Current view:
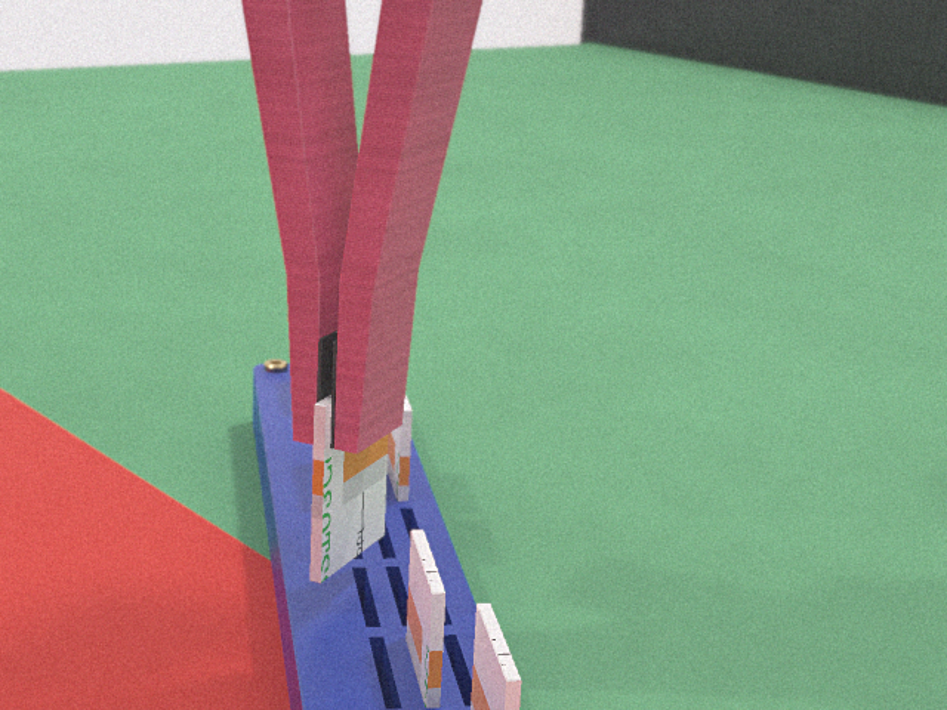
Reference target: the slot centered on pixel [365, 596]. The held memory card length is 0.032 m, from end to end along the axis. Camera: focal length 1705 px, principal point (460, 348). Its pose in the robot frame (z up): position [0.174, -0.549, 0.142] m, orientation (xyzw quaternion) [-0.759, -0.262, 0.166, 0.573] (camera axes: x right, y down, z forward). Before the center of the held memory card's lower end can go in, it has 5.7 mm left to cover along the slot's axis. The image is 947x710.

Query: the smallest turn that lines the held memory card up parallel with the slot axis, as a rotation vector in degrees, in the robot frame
[0, 0, 0]

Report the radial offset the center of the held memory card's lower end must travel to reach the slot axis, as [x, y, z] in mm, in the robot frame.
[4.7, -0.6, 0.0]

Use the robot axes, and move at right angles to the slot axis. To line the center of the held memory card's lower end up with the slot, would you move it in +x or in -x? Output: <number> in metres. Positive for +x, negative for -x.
0.0047

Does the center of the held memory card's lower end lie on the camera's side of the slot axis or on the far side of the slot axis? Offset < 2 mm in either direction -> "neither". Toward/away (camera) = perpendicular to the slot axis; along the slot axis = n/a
Far side

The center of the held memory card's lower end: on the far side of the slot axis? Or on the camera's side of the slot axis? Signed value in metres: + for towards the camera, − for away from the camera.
-0.0034

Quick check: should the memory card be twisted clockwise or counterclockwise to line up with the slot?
counterclockwise

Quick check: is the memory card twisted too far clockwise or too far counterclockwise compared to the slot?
clockwise
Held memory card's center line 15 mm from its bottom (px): (350, 478)
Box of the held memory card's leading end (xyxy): [309, 533, 384, 584]
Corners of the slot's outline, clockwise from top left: (351, 567), (365, 567), (381, 627), (366, 627)
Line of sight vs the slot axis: 65°
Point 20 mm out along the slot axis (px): (369, 489)
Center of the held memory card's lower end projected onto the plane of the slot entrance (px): (347, 587)
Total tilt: 0°
